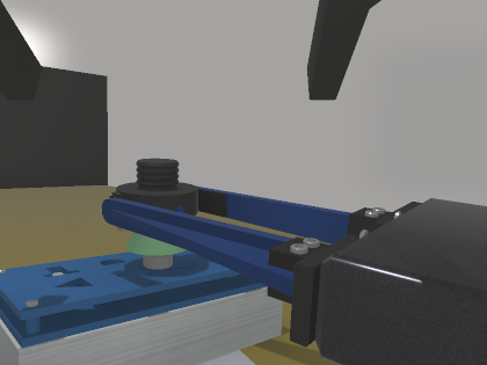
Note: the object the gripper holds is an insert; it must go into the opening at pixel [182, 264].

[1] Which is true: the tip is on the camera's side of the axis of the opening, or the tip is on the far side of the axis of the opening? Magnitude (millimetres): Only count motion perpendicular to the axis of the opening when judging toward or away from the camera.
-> Unclear from this view: somewhere between 5.0 mm to the camera's side and 5.0 mm to the far side. A closer look or another angle would help.

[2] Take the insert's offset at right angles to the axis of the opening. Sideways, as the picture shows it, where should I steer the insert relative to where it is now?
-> Further right

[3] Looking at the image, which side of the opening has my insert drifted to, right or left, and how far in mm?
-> Left, 12.9 mm
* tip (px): (158, 264)
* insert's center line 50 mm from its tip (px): (157, 171)
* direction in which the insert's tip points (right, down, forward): [-0.04, 0.98, 0.20]
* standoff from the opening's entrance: 0.8 mm
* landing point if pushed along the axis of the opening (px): (158, 265)
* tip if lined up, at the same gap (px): (182, 263)
